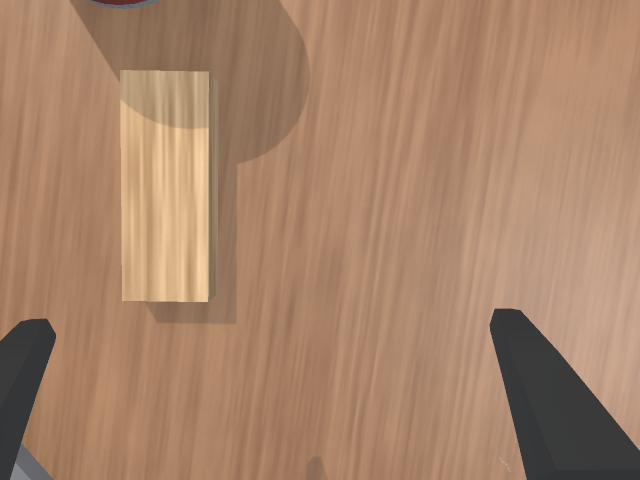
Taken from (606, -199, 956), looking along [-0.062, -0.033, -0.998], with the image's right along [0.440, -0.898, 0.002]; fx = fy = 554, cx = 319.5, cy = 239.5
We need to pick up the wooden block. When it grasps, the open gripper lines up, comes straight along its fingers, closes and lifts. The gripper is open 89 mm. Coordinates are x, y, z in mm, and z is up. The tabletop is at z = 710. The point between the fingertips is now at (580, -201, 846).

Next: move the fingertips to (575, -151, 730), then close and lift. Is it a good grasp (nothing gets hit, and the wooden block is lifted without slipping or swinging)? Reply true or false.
true

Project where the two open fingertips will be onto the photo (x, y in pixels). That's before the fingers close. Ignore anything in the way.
(72, 220) and (290, 215)

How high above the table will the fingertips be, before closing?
20 mm

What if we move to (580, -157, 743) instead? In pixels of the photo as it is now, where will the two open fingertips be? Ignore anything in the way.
(76, 216) and (307, 211)

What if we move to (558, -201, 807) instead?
(86, 364) and (412, 357)
